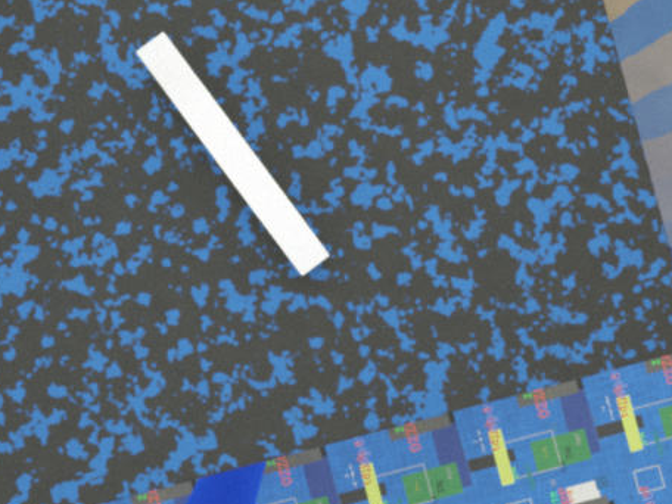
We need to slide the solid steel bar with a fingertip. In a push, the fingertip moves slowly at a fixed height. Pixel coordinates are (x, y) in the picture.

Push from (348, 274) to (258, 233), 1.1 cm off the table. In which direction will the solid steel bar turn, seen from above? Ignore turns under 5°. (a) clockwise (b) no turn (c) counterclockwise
a

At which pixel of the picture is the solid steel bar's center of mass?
(235, 157)
